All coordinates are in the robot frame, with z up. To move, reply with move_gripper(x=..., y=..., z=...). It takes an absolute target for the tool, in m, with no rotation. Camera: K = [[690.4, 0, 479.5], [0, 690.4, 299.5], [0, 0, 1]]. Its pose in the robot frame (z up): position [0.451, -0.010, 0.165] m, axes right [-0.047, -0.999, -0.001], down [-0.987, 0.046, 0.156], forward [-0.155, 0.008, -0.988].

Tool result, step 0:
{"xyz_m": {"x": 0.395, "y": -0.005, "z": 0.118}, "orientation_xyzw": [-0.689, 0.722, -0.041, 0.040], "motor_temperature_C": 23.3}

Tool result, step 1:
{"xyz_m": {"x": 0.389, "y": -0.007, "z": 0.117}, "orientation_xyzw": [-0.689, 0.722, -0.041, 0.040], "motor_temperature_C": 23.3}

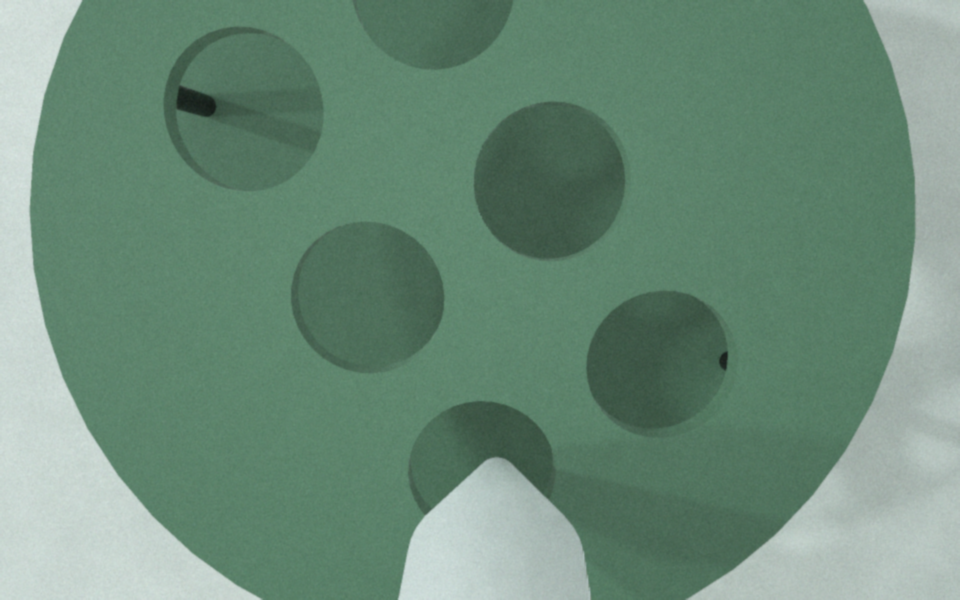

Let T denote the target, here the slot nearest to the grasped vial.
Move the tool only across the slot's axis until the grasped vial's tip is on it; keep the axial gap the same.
move_gripper(x=0.389, y=-0.004, z=0.117)

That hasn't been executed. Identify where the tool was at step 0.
{"x": 0.395, "y": -0.005, "z": 0.118}

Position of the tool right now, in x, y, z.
{"x": 0.389, "y": -0.007, "z": 0.117}
